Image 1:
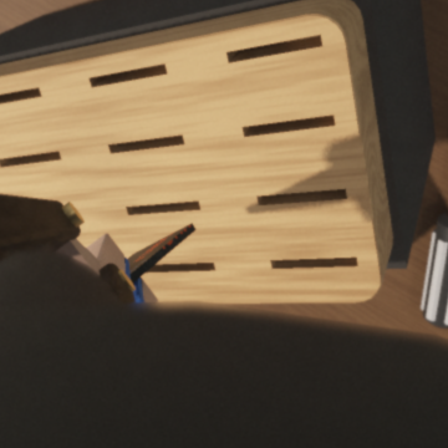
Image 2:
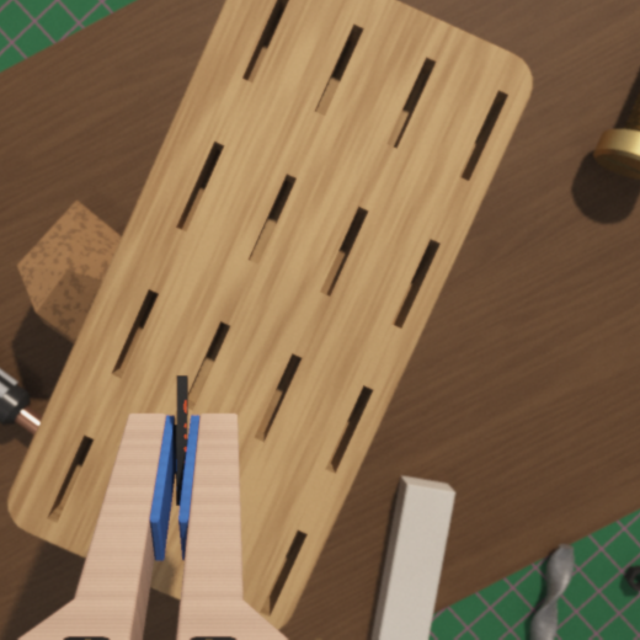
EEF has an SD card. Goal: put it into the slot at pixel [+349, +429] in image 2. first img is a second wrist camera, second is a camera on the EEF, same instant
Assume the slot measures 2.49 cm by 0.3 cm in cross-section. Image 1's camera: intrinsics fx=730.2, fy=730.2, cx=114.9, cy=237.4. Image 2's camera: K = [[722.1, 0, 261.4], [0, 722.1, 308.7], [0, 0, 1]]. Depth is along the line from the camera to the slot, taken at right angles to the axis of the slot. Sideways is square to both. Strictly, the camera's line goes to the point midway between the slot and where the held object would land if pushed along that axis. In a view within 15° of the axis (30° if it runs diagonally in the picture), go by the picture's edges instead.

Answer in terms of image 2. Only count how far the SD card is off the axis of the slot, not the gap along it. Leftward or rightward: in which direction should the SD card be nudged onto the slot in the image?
Rightward
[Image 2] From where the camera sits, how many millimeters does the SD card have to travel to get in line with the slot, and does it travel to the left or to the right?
41.5 mm, to the right
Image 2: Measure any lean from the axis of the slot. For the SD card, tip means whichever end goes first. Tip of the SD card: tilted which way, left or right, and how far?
5.7° to the left
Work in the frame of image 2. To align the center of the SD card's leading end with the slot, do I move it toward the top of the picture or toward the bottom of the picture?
down
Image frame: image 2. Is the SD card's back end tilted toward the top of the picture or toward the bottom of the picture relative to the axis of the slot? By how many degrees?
8.7 degrees up
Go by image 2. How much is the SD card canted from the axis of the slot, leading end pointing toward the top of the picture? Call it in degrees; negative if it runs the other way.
-8.7
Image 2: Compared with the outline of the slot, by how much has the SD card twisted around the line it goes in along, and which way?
Anticlockwise, 24.2°.
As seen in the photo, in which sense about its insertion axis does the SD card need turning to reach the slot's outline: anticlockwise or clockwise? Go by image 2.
clockwise
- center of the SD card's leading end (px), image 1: (164, 241)
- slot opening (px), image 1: (127, 76)
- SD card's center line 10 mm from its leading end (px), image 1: (143, 258)
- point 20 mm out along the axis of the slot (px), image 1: (96, 97)
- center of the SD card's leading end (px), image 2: (183, 430)
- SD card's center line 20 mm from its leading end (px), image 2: (182, 436)
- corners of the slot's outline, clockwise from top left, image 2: (363, 385), (373, 389), (335, 474), (325, 469)
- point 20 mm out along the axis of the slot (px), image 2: (359, 446)
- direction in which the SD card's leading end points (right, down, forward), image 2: [-0.10, 0.11, 0.99]
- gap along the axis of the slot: 0.0271 m
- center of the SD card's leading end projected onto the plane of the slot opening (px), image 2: (194, 410)
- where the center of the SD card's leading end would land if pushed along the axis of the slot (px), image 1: (197, 199)
